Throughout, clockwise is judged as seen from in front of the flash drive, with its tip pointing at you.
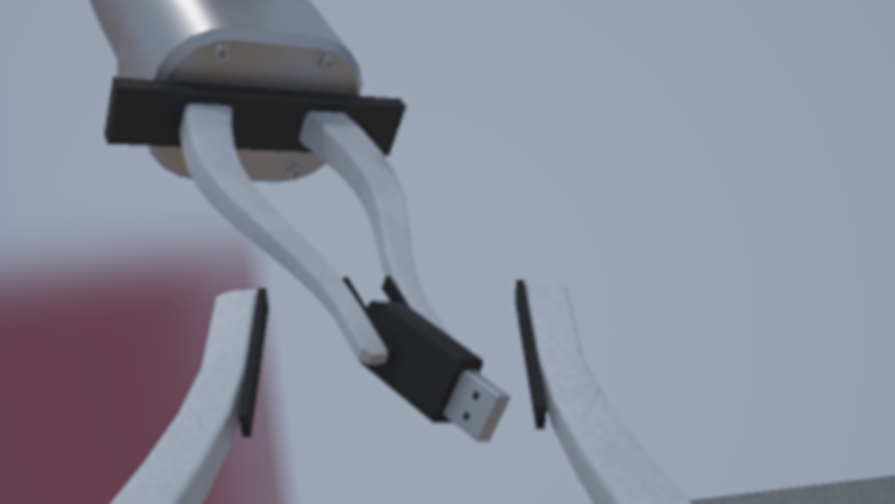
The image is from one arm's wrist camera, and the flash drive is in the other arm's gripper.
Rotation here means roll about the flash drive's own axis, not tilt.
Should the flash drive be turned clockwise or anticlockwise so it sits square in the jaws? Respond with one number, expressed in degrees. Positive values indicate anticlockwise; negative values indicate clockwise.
14.1

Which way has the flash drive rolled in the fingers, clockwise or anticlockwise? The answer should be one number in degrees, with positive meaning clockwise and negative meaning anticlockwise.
14.1
